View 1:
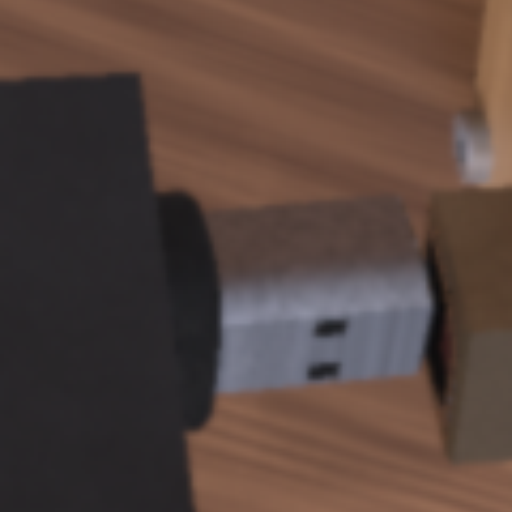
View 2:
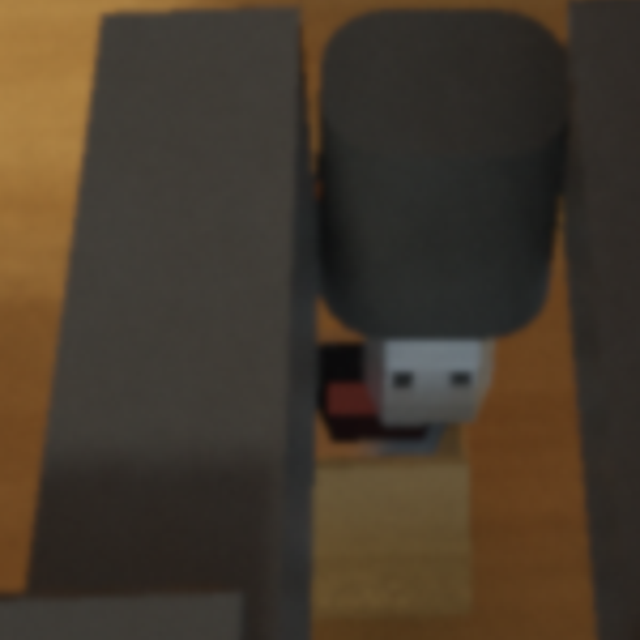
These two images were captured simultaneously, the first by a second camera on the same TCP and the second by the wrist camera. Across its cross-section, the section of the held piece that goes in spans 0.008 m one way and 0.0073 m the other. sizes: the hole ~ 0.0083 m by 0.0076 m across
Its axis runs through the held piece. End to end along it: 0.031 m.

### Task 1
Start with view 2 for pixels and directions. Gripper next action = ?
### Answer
Tilt the held piece's back end 3° to the left and 6° away from the viewer, pivoting on its tip. Shift the held piece 3.2 mm to the left. Then slide it straight in.
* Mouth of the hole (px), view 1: [436, 326]
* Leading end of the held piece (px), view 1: [409, 290]
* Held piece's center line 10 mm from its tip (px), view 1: [235, 306]
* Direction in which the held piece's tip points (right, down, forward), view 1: [0.99, -0.08, 0.10]
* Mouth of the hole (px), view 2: [377, 390]
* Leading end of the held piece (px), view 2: [427, 372]
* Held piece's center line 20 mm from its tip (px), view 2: [438, 195]
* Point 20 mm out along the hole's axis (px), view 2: [364, 187]
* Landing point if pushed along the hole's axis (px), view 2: [427, 388]
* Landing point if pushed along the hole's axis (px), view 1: [441, 288]
